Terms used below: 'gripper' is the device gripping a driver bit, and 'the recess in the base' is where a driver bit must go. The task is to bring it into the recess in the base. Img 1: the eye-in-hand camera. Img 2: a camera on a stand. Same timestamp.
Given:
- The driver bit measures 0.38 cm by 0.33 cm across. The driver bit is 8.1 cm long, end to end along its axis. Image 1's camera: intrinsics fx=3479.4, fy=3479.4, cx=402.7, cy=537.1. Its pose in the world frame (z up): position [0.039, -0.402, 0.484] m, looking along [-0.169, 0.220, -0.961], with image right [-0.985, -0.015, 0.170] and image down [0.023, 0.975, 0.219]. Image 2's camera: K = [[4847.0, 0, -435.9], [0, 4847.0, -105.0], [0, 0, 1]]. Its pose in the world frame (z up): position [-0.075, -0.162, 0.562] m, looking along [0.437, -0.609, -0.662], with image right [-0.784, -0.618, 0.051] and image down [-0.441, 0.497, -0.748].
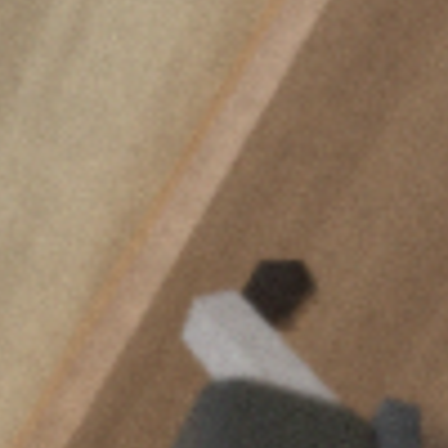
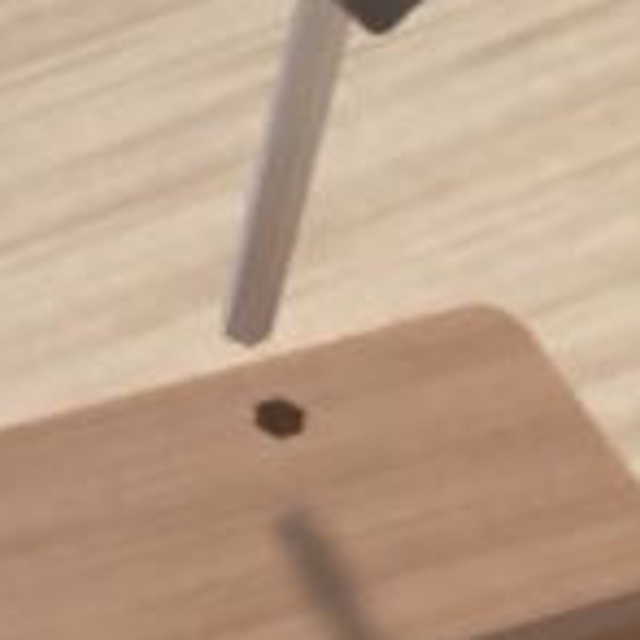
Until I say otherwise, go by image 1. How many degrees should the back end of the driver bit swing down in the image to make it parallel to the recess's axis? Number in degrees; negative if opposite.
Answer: -1
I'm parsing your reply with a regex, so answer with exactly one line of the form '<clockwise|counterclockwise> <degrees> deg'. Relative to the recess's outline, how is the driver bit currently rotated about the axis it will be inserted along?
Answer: counterclockwise 12 deg
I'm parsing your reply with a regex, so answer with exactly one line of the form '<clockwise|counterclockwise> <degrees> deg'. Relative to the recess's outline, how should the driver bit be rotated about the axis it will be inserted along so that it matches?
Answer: clockwise 12 deg
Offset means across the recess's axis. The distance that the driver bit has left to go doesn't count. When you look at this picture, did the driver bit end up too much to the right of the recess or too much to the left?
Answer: left
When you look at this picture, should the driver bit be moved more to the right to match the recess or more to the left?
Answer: right
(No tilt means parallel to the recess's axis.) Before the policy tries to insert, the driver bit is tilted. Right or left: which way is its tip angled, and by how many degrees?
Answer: Left, 2 degrees
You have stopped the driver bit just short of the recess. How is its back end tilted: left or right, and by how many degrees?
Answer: Right, 2°
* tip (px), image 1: (221, 327)
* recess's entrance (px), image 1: (281, 295)
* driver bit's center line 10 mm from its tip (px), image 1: (257, 369)
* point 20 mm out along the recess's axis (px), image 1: (344, 366)
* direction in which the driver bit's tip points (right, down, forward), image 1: [-0.20, -0.24, 0.95]
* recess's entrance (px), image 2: (279, 418)
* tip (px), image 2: (244, 329)
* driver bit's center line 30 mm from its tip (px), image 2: (321, 18)
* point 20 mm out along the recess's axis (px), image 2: (325, 212)
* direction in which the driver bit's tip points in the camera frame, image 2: [-0.07, 0.72, 0.69]
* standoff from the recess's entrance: 6.6 mm
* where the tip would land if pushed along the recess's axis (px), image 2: (230, 395)
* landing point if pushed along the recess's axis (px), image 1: (204, 305)
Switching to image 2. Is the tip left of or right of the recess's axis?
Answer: left
